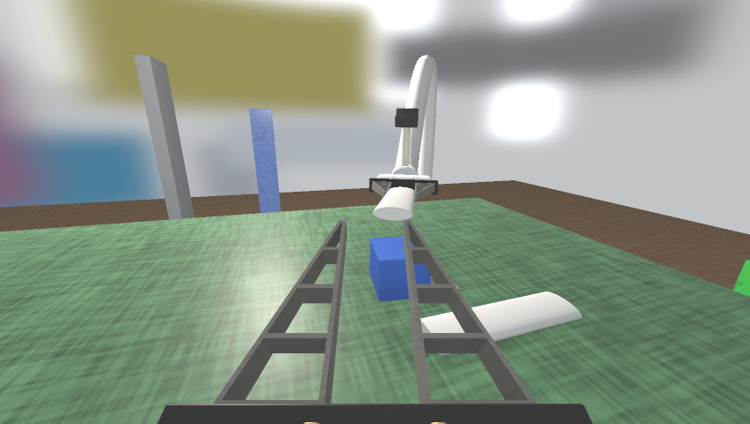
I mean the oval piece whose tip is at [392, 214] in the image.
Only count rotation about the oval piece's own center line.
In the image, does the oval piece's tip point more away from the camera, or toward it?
toward
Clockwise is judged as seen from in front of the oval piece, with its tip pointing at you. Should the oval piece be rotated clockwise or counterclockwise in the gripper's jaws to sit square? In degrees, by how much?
0 deg
